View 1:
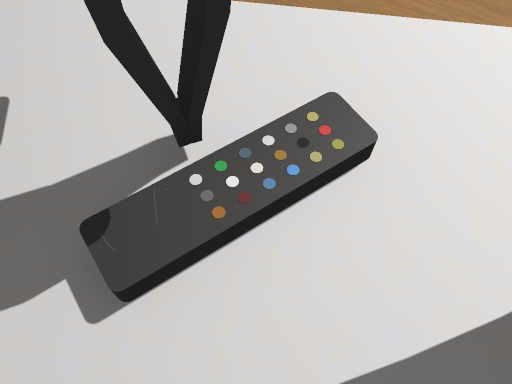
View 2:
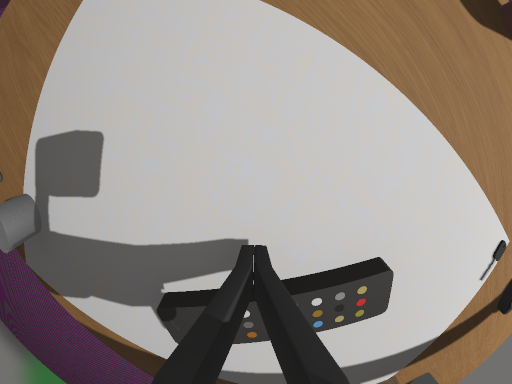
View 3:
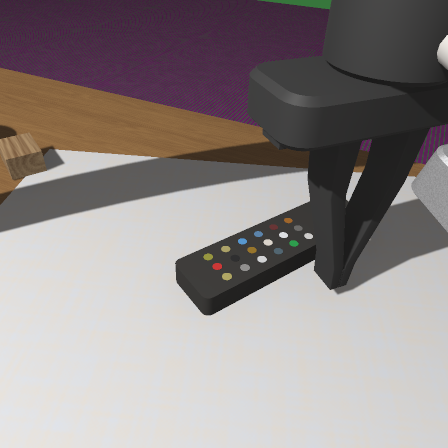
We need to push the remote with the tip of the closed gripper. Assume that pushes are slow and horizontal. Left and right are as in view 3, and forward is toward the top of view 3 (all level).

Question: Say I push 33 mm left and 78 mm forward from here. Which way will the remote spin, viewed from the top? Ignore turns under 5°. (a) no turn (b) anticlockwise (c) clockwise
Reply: b
